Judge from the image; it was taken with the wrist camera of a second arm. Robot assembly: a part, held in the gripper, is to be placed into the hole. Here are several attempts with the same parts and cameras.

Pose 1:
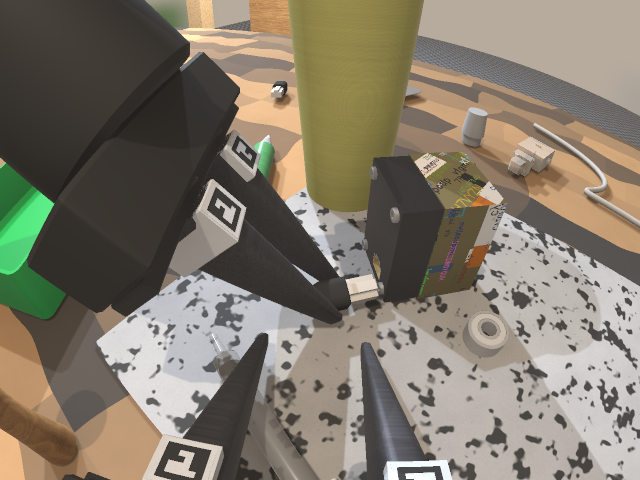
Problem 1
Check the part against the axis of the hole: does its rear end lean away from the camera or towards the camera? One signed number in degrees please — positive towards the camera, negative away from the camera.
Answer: 3
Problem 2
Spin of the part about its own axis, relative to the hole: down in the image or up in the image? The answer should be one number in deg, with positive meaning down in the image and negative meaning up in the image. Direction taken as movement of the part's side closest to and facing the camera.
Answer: 23
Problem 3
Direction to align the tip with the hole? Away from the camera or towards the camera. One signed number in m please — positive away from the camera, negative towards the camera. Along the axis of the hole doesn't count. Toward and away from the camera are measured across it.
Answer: 0.0082
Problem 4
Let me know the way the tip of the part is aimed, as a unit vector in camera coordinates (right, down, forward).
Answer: [0.97, -0.18, 0.18]

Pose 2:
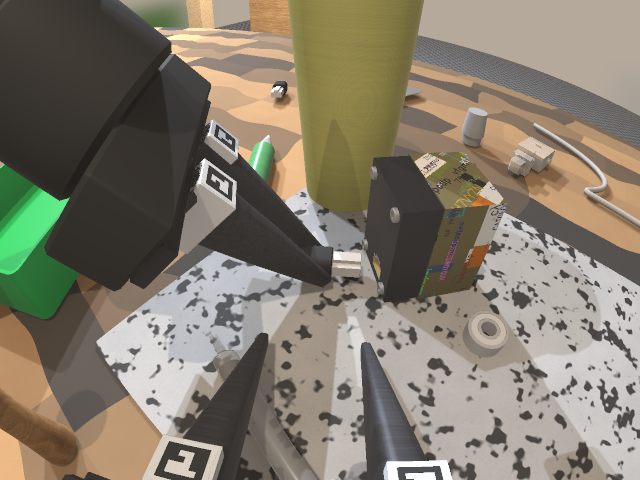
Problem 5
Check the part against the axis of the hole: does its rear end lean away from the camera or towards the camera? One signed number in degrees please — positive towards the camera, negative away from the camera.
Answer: -10
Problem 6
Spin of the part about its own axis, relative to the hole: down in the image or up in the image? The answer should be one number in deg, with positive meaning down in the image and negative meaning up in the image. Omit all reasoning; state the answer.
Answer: 0
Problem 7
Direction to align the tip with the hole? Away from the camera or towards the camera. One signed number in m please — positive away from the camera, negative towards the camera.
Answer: -0.0009
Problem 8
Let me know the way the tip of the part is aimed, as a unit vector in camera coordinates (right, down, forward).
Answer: [1.00, 0.07, -0.06]
